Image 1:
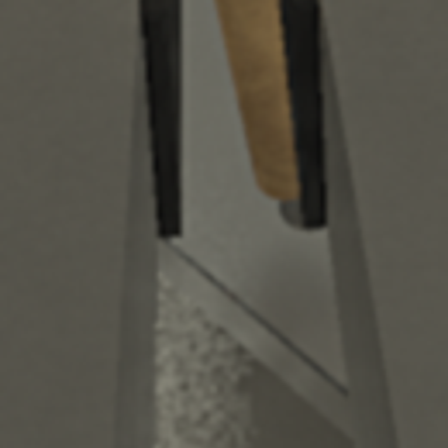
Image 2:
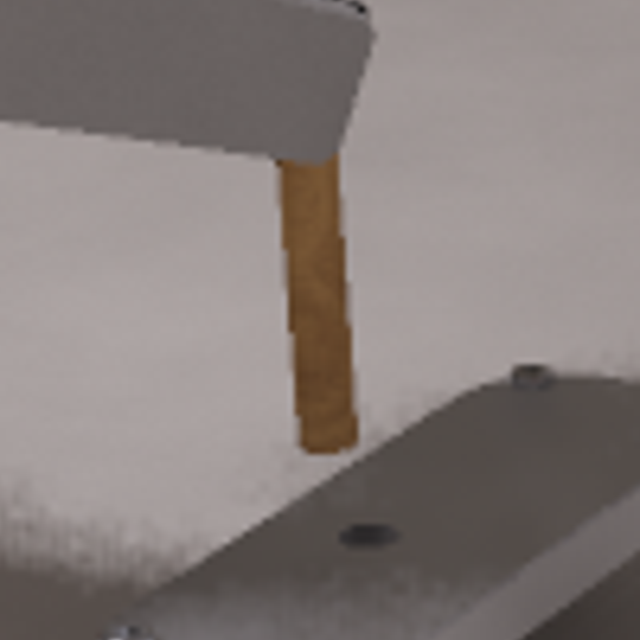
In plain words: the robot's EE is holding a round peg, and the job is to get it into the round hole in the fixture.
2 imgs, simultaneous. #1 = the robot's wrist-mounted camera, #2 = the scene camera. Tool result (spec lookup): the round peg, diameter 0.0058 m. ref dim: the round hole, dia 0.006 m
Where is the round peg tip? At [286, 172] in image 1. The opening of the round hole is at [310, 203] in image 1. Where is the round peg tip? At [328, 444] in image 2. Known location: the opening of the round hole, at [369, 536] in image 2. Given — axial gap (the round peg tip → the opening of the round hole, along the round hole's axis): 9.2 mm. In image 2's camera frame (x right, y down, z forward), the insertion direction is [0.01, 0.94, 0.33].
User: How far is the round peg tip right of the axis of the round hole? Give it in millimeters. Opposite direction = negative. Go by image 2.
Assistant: -3.5

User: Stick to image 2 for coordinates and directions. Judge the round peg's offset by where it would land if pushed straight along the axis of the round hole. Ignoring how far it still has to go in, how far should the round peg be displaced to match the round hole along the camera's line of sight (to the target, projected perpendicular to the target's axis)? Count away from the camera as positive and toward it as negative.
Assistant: -1.1 mm

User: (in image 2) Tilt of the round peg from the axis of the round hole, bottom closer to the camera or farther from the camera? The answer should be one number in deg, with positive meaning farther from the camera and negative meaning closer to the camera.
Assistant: -4
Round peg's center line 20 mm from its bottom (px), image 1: [255, 23]
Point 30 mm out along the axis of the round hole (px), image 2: [356, 241]
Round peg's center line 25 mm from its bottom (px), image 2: [309, 191]
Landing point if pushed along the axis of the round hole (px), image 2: [332, 533]
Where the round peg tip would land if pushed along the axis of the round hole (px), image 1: [292, 234]

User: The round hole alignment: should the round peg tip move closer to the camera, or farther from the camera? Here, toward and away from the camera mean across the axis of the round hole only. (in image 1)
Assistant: Farther

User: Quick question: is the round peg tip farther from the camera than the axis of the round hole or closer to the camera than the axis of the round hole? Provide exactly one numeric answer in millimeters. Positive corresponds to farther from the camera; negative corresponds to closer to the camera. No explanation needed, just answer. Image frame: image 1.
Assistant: -3.1
